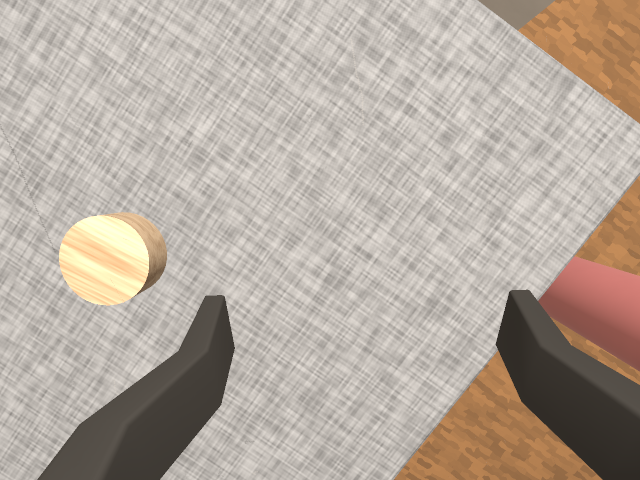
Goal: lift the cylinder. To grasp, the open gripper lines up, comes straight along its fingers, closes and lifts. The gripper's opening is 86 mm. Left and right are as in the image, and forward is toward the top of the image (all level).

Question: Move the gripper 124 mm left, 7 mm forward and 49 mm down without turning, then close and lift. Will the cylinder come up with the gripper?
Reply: Yes

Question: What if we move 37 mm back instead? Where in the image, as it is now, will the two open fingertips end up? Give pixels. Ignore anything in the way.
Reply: (233, 431) and (495, 428)

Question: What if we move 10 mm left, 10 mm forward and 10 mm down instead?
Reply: (207, 284) and (461, 279)

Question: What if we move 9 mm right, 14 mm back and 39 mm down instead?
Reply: (274, 325) and (485, 322)

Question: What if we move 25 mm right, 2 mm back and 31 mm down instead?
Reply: (311, 303) and (535, 299)

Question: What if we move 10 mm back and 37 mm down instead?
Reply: (251, 316) and (464, 313)

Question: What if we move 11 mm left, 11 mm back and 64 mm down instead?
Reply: (238, 301) and (423, 298)

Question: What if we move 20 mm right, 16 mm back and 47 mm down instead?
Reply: (303, 324) and (504, 321)
